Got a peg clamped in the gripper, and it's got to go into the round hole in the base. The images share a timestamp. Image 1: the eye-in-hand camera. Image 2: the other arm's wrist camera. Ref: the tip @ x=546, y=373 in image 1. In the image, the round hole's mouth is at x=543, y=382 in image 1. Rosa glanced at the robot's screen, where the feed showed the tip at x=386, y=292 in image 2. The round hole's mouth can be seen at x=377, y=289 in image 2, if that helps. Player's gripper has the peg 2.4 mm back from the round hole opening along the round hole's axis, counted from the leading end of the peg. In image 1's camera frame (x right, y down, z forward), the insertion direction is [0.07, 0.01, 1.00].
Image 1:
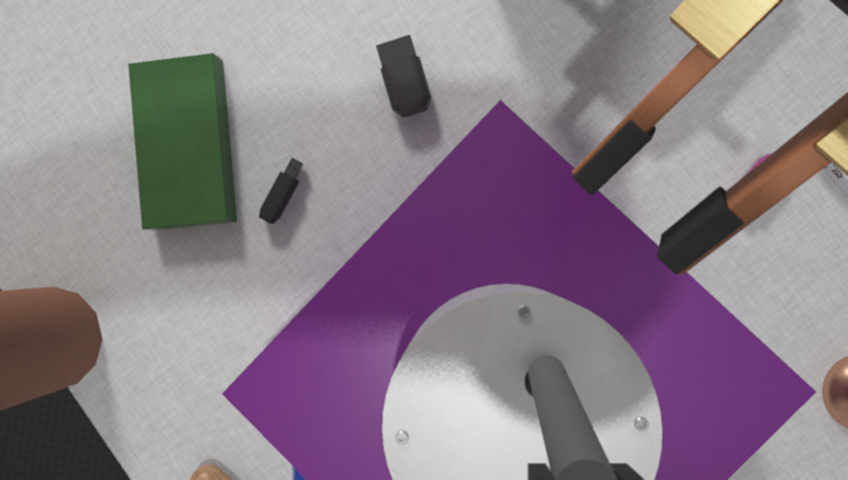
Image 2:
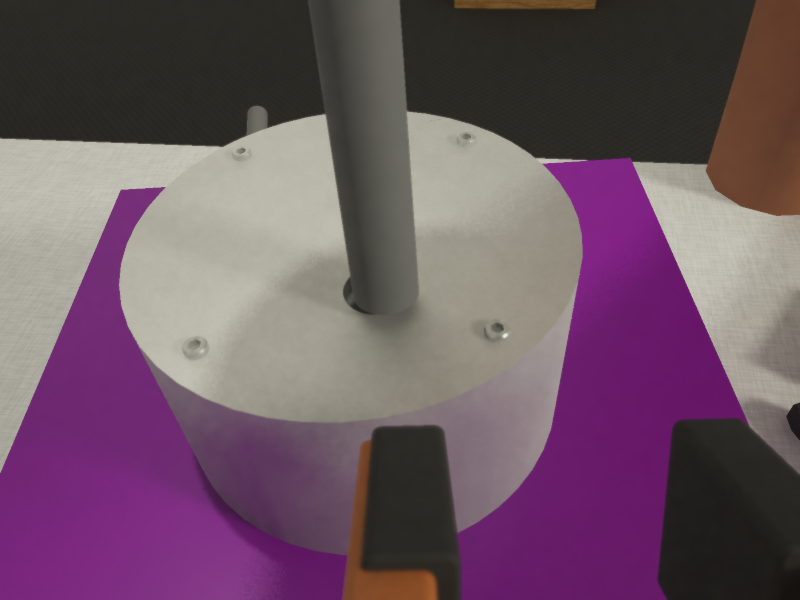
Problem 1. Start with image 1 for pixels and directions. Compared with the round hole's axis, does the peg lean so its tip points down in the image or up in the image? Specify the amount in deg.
4° up
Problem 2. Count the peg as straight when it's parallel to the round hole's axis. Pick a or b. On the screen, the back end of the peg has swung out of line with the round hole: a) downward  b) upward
a
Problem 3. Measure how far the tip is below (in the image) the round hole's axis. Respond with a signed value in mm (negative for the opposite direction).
-4.0
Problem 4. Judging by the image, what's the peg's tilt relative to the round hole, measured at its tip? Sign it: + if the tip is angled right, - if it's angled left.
3°
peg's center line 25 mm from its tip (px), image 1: x=554, y=394
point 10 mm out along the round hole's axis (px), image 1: x=547, y=388
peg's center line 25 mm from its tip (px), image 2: x=374, y=190
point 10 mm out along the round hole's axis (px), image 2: x=373, y=255
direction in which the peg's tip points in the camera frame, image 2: [0.07, 0.75, 0.66]
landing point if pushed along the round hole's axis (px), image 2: x=386, y=300
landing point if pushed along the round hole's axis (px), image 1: x=545, y=371
